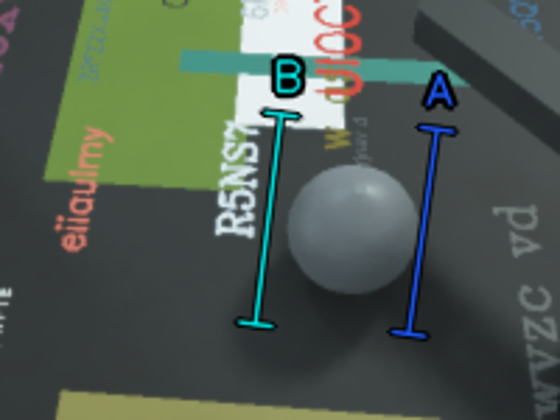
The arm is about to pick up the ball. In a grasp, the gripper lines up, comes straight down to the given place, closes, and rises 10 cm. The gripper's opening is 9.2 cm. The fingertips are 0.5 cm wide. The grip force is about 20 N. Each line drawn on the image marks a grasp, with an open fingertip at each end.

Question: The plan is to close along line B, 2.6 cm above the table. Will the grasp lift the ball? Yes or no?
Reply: No
